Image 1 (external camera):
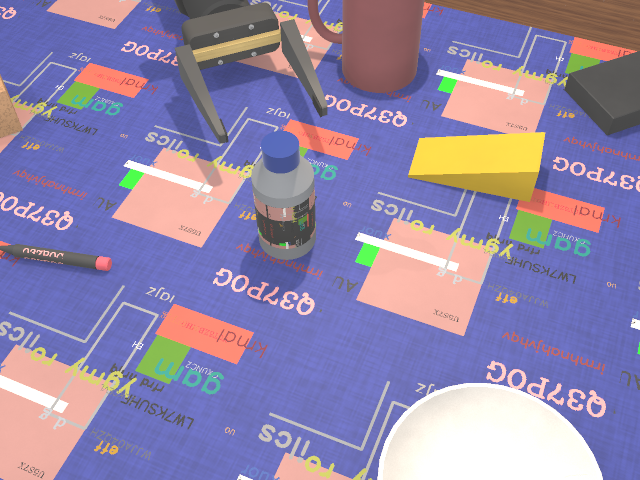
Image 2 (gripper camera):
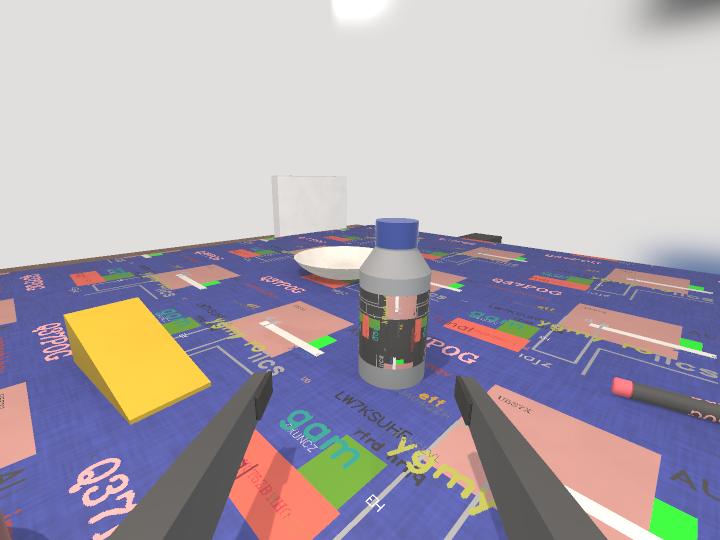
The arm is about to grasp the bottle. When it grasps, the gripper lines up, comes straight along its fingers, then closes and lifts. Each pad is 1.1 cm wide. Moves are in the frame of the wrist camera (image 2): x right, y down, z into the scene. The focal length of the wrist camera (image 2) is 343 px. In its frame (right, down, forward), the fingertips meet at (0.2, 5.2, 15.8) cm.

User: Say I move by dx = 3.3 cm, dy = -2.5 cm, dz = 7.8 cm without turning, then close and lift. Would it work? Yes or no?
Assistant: Yes
